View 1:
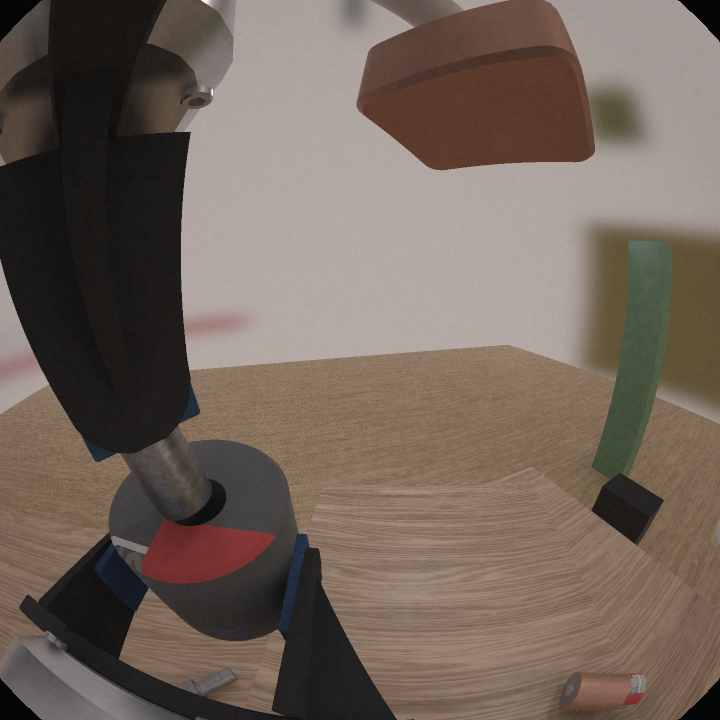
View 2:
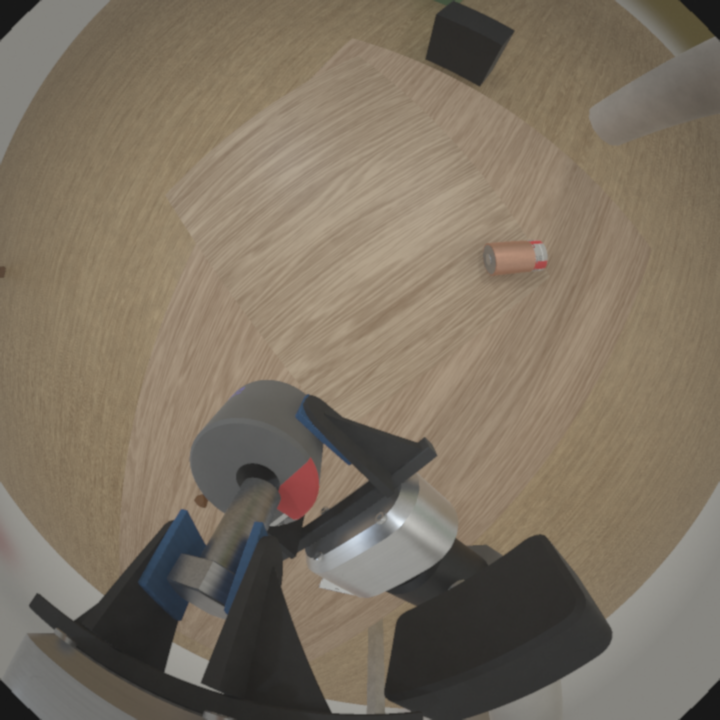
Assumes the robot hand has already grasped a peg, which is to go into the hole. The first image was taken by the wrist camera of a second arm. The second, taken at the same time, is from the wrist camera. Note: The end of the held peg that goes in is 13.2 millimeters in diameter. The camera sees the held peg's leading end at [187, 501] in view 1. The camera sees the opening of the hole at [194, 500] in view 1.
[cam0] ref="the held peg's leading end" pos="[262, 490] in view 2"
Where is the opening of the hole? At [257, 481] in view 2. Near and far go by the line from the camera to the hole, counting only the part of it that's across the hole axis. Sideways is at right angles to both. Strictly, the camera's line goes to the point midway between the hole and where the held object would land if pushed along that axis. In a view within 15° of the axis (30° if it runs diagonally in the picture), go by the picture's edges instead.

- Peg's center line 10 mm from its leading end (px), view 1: [163, 463]
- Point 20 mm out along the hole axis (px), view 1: [164, 423]
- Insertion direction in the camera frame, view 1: [0.00, 0.93, 0.36]
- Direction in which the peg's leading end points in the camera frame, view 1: [0.22, 0.92, 0.32]
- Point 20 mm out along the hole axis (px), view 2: [241, 524]
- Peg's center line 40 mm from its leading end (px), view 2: [208, 598]
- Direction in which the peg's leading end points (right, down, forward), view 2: [0.13, -0.38, 0.92]
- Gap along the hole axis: 2.3 mm
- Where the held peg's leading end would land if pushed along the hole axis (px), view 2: [263, 486]
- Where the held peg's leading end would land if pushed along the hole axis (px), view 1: [190, 508]

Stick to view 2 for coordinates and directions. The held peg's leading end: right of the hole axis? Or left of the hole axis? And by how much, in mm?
Right, 2.4 mm

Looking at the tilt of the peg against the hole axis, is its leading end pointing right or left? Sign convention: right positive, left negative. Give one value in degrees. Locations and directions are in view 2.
6.4

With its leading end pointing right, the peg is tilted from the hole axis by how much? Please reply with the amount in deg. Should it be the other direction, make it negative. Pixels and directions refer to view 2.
6.4

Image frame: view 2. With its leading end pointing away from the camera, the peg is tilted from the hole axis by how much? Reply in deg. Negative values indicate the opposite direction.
-11.4

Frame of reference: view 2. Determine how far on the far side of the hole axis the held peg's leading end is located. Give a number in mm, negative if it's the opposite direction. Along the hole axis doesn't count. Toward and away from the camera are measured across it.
0.9
